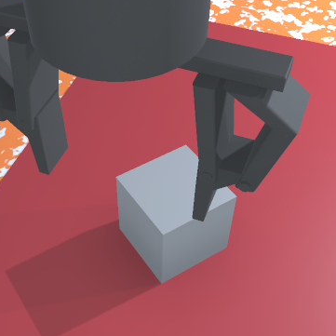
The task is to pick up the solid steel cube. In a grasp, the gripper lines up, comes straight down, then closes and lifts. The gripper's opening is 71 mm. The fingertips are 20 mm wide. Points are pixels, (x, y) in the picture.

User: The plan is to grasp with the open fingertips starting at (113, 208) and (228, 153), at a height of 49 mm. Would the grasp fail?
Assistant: Yes
